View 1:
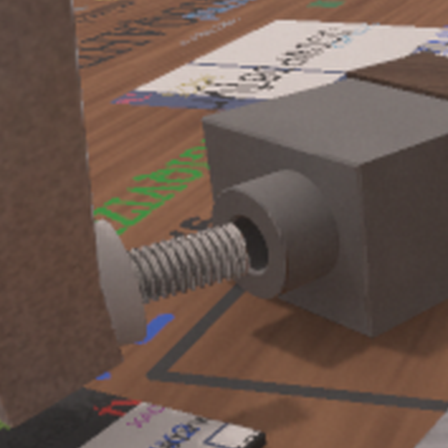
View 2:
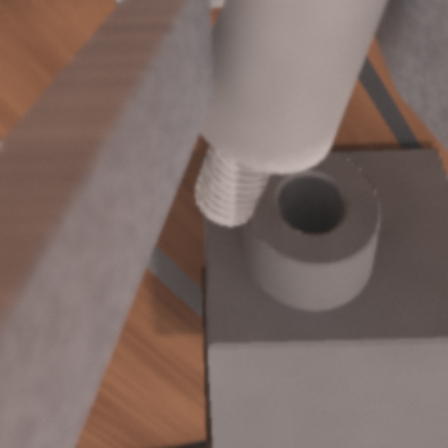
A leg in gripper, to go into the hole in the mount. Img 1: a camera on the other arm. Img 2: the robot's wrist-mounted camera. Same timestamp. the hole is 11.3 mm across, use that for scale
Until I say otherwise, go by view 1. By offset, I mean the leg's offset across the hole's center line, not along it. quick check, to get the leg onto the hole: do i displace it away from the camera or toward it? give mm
away from the camera, 17.2 mm

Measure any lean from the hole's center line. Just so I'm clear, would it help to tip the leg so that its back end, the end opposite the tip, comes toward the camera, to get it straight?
Yes

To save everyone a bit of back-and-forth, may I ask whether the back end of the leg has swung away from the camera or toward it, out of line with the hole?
Away
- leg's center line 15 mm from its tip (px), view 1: [154, 272]
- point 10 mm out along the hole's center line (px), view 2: [314, 165]

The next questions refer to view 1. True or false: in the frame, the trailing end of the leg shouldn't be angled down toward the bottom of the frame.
False

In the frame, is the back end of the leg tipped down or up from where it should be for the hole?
up
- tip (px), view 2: [224, 198]
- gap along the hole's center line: 13.1 mm
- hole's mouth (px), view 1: [247, 245]
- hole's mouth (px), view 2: [311, 201]
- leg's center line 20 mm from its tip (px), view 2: [259, 111]
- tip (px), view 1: [238, 249]
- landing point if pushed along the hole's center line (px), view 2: [225, 246]
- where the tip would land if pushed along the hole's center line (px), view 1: [295, 227]

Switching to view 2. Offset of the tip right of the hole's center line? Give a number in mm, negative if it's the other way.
-14.1
